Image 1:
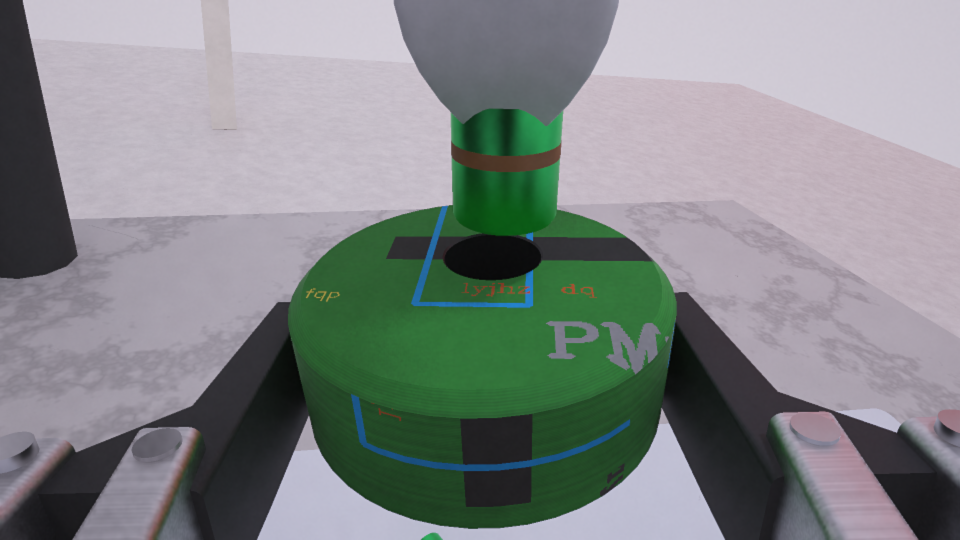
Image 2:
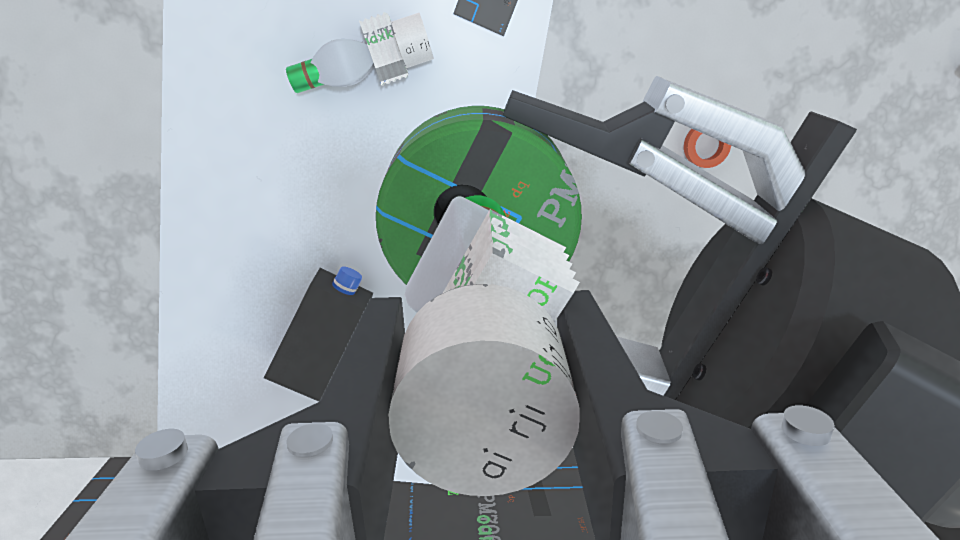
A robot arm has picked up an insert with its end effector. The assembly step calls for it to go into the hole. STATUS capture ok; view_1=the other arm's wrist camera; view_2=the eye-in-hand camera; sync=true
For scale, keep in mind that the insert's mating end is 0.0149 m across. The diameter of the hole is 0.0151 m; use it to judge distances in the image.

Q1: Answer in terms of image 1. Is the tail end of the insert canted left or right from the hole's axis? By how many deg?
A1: Right, 2°

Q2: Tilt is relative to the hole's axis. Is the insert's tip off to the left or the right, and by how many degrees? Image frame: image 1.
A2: The left, 2°

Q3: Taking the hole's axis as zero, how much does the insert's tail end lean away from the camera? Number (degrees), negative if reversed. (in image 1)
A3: 1

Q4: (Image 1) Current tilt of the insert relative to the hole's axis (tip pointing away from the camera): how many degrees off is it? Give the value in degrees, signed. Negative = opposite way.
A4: -1

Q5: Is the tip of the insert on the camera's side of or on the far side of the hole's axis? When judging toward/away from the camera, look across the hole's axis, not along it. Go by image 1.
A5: Camera's side

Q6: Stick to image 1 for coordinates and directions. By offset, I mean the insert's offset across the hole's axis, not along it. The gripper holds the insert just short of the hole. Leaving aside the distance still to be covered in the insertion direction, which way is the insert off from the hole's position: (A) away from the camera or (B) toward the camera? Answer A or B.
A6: B
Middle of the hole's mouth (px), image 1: (492, 254)
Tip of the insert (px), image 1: (504, 214)
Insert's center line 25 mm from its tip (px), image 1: (508, 29)
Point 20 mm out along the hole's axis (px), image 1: (489, 128)
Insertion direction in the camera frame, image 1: [0.03, 0.87, 0.50]
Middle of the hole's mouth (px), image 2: (462, 212)
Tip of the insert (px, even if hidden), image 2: (477, 222)
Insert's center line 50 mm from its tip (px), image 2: (480, 316)
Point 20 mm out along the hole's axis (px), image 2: (462, 242)
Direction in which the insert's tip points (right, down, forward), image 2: [-0.02, -0.41, 0.91]
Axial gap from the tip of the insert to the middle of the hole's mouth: 8.3 mm
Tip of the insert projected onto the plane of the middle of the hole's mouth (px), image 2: (476, 211)
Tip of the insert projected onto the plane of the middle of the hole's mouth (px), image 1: (505, 264)

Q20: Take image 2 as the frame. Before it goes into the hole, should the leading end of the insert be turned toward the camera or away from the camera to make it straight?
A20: toward

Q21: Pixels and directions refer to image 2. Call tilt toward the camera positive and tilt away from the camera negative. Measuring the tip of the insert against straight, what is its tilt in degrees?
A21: -2°
